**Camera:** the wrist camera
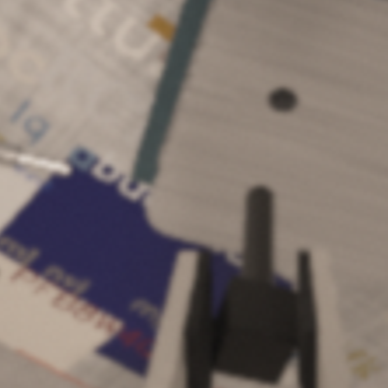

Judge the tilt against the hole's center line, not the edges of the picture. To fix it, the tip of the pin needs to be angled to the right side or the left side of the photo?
It needs to be angled to the right side.
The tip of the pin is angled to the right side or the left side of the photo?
It is angled to the left side.
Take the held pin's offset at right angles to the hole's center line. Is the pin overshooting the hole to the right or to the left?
left
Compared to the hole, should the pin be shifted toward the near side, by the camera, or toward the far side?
Toward the far side, 2.0 mm.
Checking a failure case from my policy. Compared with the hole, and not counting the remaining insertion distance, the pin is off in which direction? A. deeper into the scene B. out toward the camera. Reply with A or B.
B
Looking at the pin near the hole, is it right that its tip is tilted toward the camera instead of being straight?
No
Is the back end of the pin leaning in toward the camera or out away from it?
toward
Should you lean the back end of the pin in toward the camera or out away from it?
away
